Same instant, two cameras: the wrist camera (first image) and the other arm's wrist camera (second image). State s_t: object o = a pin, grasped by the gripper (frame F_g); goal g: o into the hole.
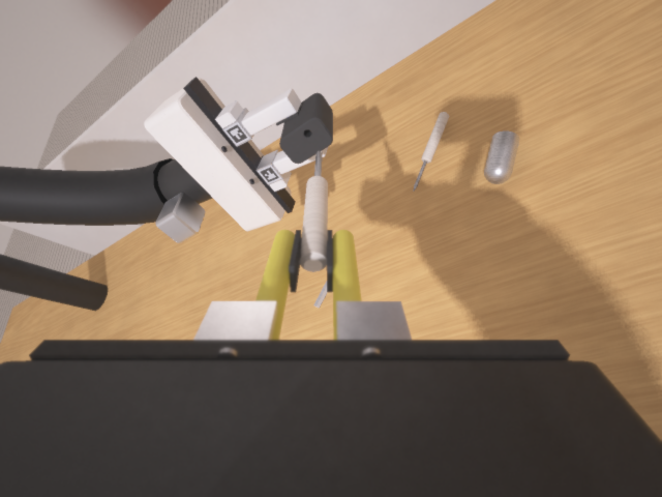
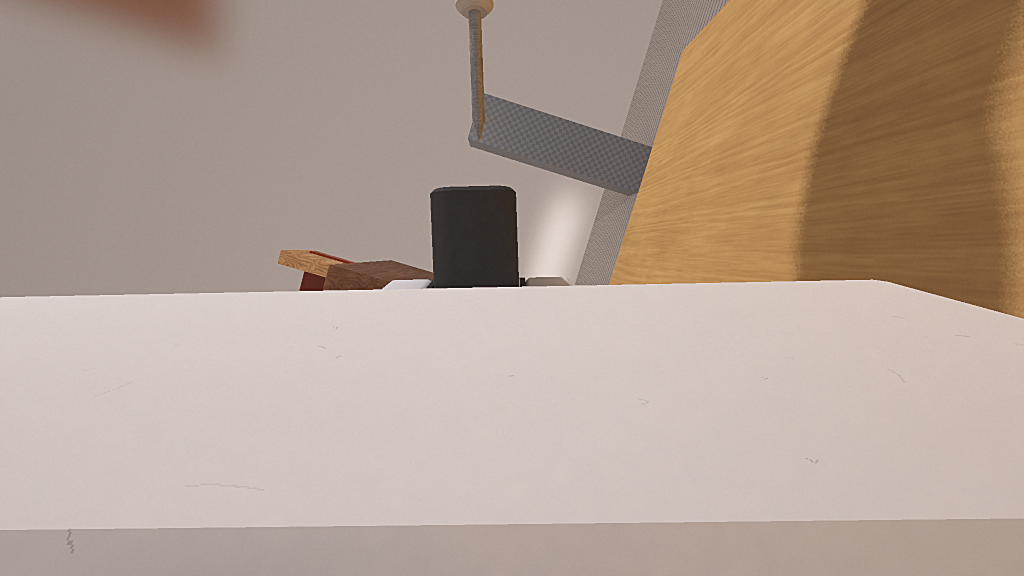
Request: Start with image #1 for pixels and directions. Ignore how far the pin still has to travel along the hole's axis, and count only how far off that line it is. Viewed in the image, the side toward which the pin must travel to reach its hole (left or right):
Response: Left

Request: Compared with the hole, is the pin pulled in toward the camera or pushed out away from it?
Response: Pushed out
